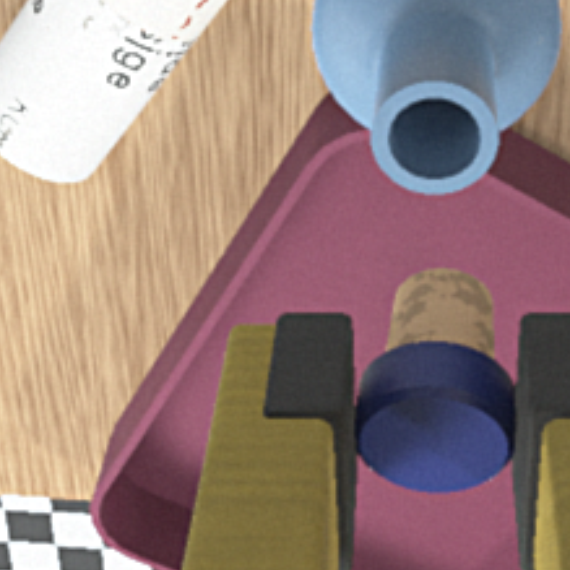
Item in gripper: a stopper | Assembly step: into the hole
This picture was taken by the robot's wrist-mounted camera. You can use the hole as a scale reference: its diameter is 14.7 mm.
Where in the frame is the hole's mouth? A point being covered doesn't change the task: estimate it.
(434, 139)
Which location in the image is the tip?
(443, 305)
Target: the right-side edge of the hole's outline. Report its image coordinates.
(481, 140)
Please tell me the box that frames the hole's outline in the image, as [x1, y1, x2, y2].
[388, 97, 481, 179]
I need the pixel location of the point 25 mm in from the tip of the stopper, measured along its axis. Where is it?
(433, 447)
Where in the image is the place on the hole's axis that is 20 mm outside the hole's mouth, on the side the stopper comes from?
(433, 208)
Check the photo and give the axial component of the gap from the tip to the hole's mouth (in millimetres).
41.4 mm
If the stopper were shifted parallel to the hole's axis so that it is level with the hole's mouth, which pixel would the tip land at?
(444, 149)
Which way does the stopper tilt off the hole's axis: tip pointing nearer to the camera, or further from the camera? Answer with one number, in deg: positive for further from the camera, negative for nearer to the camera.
-7
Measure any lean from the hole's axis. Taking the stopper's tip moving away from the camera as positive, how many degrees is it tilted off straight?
-7°
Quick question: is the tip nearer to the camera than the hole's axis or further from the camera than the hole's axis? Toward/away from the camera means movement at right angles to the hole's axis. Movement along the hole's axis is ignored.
Further
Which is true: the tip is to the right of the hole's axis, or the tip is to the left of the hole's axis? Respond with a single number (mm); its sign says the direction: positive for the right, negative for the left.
+1.6
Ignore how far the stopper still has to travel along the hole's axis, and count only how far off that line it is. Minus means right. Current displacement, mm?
-1.6 mm
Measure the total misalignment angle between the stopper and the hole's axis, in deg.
8 degrees
